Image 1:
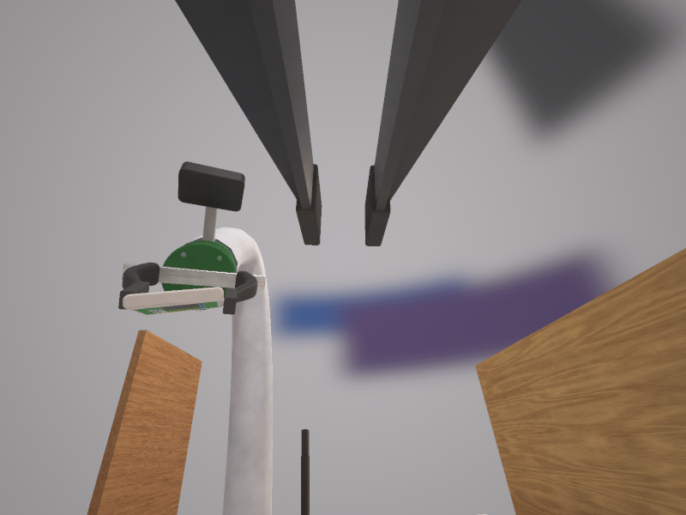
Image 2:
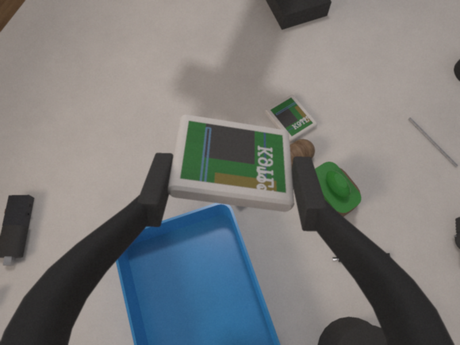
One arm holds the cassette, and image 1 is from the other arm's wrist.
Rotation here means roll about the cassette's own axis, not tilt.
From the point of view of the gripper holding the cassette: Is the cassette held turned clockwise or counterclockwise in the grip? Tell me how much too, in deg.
9.7° clockwise

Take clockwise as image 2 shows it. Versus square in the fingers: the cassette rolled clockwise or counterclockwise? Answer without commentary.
Clockwise

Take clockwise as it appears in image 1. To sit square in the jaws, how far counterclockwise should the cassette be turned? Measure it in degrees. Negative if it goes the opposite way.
-9.7

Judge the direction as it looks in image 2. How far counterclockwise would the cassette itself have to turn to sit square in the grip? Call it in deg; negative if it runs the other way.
9.7

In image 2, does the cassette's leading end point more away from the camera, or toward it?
Away

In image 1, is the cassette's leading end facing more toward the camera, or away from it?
Toward
